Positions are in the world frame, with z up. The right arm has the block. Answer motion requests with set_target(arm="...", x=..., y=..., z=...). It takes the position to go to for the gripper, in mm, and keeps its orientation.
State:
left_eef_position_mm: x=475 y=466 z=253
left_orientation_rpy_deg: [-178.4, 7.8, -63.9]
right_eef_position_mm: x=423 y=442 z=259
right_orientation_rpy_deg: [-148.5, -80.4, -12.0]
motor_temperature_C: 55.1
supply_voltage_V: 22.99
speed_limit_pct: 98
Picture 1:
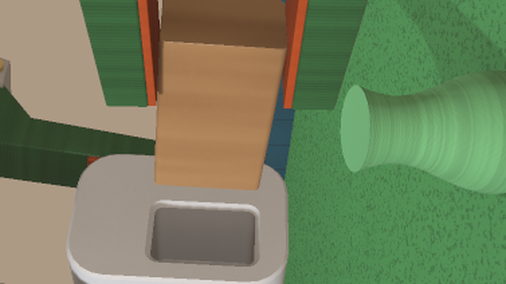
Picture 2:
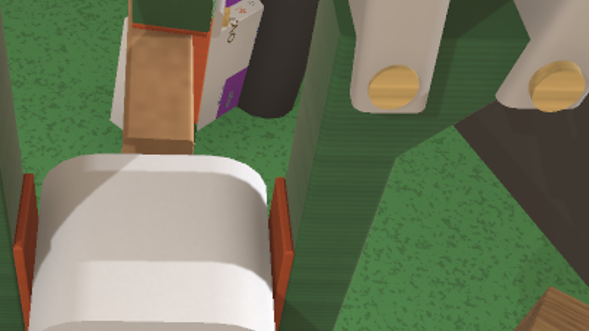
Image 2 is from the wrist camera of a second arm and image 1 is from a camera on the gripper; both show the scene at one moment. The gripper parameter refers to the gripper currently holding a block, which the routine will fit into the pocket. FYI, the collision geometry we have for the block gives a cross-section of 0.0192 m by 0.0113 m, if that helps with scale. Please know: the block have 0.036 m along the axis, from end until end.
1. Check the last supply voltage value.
22.99 V
